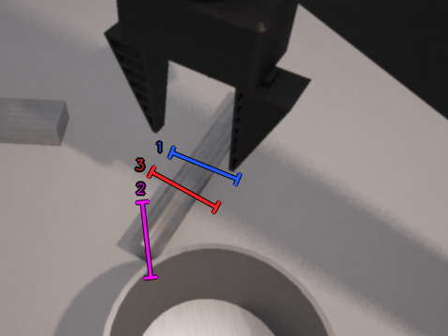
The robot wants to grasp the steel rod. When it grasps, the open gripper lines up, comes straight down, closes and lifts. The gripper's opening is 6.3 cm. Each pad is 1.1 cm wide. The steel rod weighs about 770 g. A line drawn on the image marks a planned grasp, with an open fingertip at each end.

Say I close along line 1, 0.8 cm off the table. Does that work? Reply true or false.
true
